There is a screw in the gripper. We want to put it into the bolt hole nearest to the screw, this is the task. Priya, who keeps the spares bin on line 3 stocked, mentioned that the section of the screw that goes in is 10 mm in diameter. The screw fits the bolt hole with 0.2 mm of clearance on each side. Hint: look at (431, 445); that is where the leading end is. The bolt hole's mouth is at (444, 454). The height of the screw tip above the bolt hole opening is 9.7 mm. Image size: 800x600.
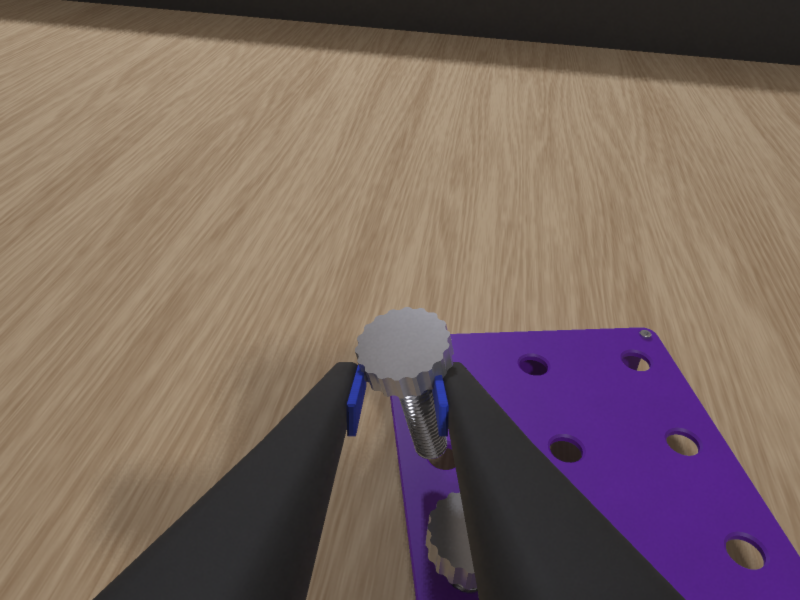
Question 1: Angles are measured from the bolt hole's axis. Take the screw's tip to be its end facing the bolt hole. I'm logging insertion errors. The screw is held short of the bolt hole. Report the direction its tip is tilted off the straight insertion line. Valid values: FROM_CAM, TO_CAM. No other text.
FROM_CAM
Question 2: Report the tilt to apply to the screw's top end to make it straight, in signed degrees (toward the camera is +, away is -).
-10°
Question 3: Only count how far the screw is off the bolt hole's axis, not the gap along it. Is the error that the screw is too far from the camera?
No
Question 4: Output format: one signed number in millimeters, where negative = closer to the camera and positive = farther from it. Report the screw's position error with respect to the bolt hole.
-5
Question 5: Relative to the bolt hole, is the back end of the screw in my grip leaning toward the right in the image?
No
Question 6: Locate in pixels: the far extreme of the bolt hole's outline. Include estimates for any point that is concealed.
(445, 442)
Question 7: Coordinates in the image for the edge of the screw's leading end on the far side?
(432, 431)
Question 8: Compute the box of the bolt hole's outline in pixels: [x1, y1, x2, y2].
[427, 442, 461, 468]
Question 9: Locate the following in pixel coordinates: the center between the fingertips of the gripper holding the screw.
(399, 373)
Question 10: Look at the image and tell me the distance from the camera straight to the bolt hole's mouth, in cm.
21.2 cm
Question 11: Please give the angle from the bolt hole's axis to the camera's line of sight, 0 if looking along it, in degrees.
41
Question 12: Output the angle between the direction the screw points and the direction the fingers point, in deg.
54
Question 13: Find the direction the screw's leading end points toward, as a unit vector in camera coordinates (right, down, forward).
[0.18, 0.70, 0.69]
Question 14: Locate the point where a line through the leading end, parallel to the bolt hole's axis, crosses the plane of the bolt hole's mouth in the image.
(429, 466)
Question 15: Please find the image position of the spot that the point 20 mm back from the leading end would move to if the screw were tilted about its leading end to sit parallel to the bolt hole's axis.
(436, 397)
